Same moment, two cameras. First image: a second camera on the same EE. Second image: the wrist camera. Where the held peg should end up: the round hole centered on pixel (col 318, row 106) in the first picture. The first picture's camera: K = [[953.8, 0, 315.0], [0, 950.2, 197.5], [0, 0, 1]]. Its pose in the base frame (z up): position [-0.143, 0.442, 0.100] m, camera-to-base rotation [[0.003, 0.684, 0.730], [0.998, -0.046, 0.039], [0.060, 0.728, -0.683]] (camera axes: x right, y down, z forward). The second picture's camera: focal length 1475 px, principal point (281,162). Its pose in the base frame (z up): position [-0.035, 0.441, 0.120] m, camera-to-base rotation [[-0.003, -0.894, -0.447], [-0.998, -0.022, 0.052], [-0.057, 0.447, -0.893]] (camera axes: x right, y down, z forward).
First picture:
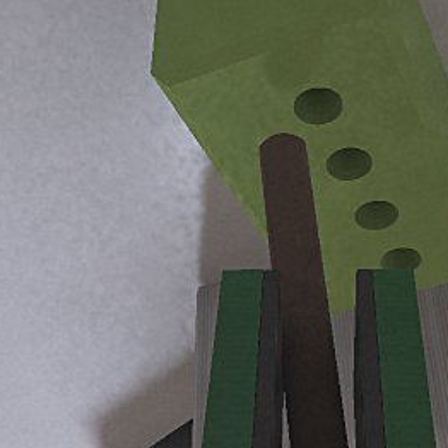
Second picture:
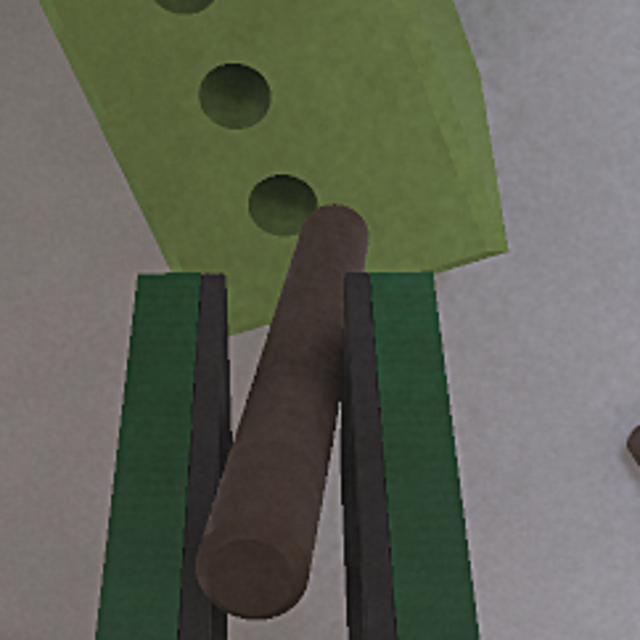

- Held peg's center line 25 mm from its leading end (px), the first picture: (313,401)
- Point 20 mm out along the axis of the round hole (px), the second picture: (262,377)
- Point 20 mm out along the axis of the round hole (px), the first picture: (333,270)
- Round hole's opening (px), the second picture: (283,205)
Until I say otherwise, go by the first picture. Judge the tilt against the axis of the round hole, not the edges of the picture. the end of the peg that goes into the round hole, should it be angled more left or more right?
right
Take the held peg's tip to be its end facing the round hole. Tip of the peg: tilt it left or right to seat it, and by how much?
Right by 3°
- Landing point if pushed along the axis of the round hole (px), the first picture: (280,111)
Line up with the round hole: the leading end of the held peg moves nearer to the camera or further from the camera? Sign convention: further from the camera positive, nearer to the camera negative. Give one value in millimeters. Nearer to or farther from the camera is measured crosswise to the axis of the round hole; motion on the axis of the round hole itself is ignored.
0
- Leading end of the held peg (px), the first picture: (282,143)
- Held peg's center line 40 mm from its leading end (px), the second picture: (252,569)
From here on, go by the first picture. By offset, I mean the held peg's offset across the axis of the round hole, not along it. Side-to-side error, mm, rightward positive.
-4 mm
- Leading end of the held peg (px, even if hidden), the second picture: (335,234)
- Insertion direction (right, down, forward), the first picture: [-0.06, -0.73, 0.68]
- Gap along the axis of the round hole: 4 mm
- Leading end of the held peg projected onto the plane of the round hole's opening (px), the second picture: (337,201)
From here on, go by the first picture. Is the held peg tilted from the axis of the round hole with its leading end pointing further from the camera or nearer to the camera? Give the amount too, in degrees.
Nearer, 11°
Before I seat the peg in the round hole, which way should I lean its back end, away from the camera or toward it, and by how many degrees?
Toward the camera, by 11 degrees.
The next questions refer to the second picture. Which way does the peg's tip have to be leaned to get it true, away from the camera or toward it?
Toward
